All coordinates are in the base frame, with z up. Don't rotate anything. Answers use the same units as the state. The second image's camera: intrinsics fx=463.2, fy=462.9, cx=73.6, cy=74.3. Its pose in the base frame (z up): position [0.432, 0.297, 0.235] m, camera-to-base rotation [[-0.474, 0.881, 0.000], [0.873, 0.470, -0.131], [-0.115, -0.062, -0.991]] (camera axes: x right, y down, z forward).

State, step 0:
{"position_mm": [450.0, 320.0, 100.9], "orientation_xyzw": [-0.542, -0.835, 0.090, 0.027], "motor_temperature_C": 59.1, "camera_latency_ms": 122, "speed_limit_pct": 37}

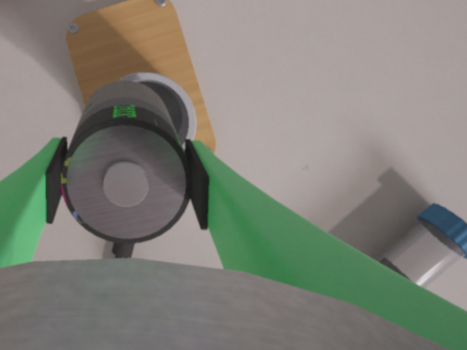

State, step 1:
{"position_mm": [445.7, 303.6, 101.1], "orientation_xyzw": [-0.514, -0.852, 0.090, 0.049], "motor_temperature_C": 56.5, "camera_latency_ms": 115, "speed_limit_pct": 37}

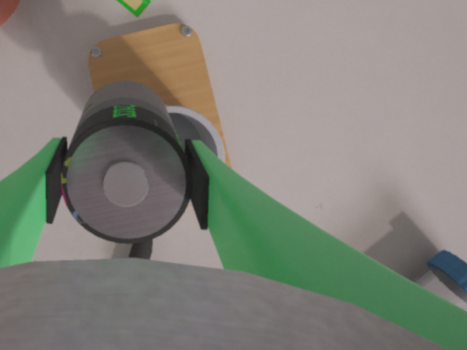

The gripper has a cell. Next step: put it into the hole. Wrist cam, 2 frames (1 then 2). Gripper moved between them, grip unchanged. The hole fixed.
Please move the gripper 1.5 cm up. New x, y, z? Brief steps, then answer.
Now at [445.7, 303.6, 101.1]
Move by [0.0, 0.0, 15.0]
x: 445.7 + 0.0 = 445.7
y: 303.6 + 0.0 = 303.6
z: 101.1 + 15.0 = 116.1
Answer: [445.7, 303.6, 116.1]
